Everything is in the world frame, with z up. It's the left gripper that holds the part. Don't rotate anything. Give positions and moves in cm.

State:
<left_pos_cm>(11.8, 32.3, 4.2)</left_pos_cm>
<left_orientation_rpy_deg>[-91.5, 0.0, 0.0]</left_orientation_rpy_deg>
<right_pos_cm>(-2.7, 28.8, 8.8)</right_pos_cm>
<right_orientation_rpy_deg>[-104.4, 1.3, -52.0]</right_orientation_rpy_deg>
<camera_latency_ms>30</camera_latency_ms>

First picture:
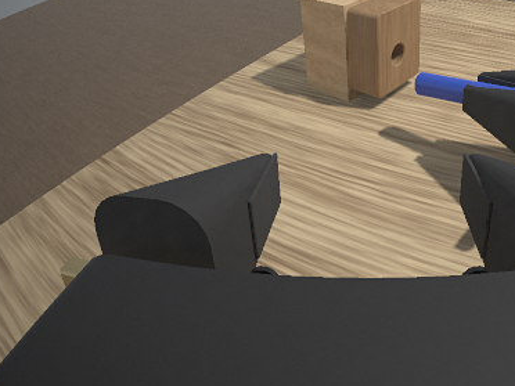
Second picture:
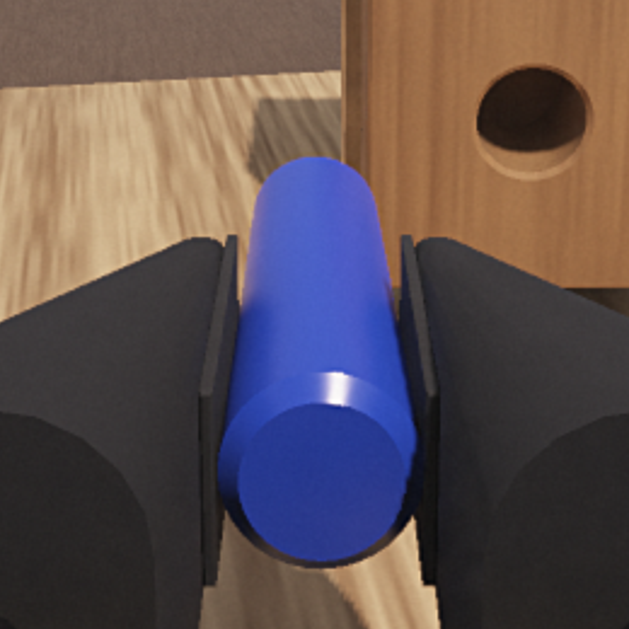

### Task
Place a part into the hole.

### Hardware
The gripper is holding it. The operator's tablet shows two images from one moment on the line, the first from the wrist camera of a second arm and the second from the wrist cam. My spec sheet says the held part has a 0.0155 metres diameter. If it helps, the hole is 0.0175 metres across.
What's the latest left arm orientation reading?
[-91.5, 0.0, 0.0]

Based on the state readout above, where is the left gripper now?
(11.8, 32.3, 4.2)
